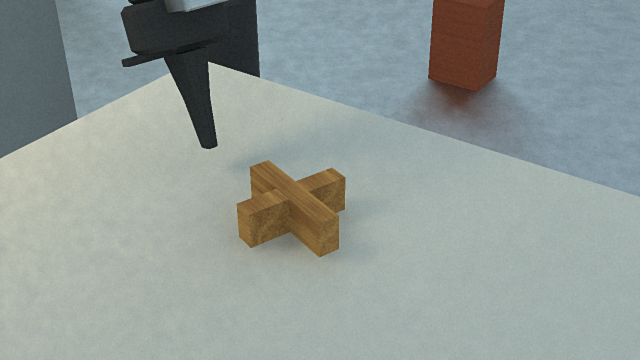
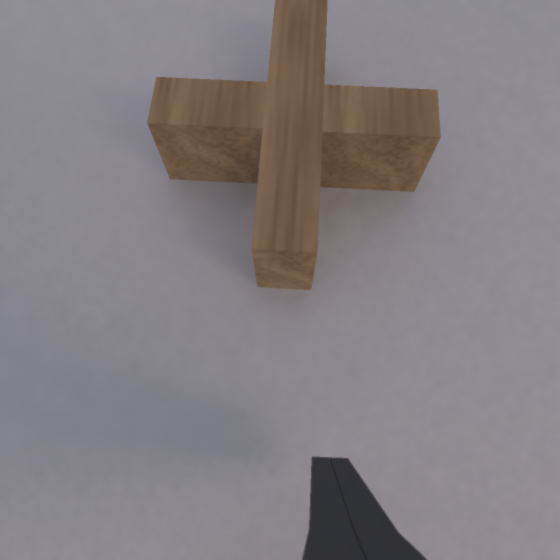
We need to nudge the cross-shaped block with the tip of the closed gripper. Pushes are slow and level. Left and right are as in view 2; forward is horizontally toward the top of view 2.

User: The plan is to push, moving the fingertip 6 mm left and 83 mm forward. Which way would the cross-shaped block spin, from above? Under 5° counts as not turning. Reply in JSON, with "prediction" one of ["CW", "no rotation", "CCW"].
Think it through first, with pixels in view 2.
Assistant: The push goes from [328, 485] to [298, 180].
In view 2, it goes mostly up.
The center of mass is at [293, 137]. Projected to the push's height, it's at [293, 123].
The push's line passes through the center of mass.
Pushing up, through the center of mass, slides it with almost no turn.
Answer: {"prediction": "no rotation"}
